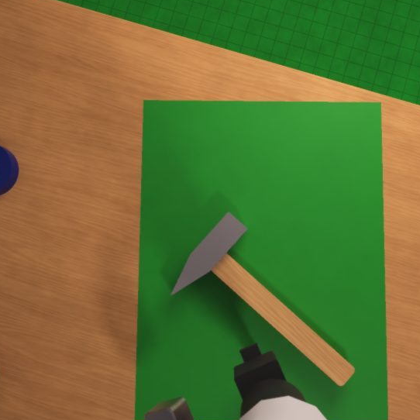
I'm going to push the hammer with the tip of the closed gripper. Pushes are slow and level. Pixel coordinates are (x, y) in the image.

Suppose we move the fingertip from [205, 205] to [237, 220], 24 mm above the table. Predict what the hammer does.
It slides, and turns clockwise by about 20° (seen from above).

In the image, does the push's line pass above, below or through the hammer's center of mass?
Above it

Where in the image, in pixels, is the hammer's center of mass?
[218, 257]

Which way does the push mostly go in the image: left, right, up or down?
right
